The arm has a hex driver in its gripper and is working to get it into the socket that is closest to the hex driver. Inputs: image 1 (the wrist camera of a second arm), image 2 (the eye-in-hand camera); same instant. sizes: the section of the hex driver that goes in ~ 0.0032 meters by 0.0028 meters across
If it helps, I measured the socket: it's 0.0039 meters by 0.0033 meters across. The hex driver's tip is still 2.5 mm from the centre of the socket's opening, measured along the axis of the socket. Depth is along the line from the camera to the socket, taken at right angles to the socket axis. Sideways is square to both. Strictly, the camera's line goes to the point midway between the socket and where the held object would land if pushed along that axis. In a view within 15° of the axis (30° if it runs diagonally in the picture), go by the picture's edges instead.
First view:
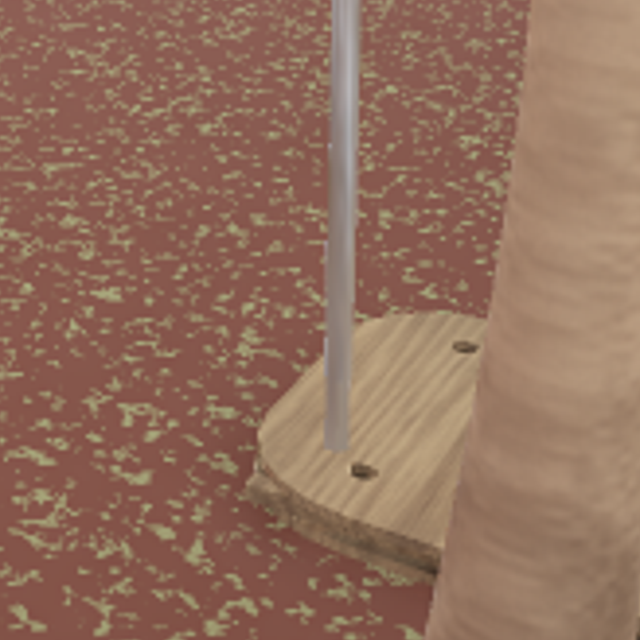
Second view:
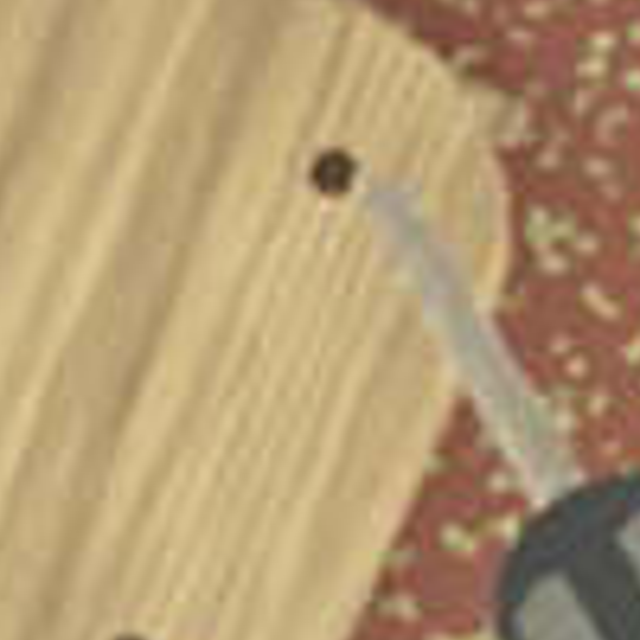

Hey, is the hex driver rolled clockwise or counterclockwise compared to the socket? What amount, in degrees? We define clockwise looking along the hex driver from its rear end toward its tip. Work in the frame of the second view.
Can't tell exactly from this view: somewhere between 6° clockwise and 27° counterclockwise. A closer look or another angle would help.
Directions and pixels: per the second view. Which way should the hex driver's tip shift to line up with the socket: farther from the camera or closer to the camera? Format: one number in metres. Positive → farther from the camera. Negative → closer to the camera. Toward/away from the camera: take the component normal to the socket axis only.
-0.002
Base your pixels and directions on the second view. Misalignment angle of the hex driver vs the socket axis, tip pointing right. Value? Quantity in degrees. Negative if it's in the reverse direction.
-3
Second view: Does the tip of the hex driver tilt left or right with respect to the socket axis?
Left
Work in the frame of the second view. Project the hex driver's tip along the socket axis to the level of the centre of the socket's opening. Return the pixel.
(380, 185)
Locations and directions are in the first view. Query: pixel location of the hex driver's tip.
(336, 447)
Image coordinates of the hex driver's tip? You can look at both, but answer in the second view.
(384, 196)
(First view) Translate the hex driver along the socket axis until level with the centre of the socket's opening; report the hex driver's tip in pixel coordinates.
(334, 464)
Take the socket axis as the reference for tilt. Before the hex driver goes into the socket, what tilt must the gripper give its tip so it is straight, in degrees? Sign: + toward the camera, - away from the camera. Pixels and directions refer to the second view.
-3°
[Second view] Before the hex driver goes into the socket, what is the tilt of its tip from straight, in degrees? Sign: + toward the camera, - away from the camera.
+3°
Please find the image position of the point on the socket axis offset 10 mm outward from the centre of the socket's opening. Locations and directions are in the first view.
(370, 401)
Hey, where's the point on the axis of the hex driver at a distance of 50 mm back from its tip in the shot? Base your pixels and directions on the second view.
(551, 478)
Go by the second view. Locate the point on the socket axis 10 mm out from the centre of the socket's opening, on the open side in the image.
(350, 217)
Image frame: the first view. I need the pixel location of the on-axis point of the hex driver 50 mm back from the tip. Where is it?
(345, 69)
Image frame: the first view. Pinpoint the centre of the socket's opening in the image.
(362, 471)
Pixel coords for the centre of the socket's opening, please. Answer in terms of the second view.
(333, 173)
